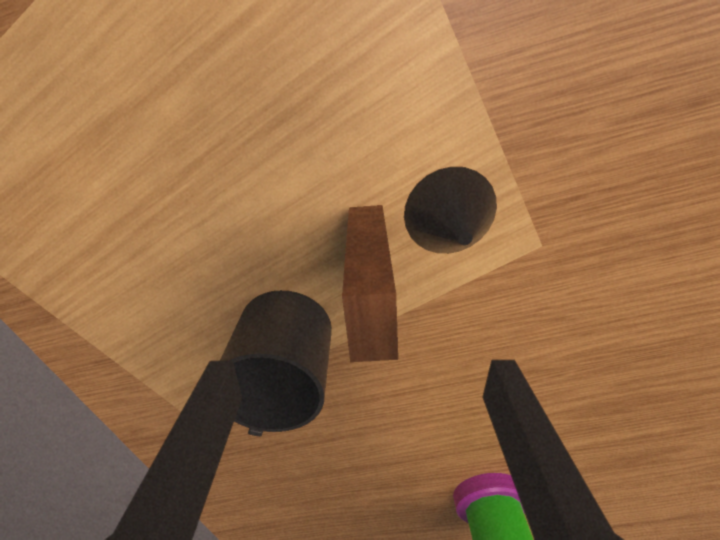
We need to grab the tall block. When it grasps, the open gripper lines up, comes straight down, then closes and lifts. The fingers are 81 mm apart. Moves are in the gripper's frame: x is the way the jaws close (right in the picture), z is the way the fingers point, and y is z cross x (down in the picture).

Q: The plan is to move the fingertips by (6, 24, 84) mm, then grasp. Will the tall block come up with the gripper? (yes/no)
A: yes

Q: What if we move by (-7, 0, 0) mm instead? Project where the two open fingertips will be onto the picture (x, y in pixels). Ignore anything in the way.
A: (216, 380) and (465, 379)

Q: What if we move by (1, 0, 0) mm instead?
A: (241, 380) and (489, 379)

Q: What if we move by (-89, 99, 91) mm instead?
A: (174, 380) and (291, 379)

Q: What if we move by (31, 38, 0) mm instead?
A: (338, 449) and (551, 449)

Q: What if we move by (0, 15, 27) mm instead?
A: (263, 356) and (460, 356)

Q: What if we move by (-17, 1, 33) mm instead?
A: (220, 320) and (419, 319)

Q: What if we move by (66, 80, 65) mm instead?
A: (404, 392) and (540, 391)

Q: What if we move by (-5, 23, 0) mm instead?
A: (234, 426) and (460, 425)
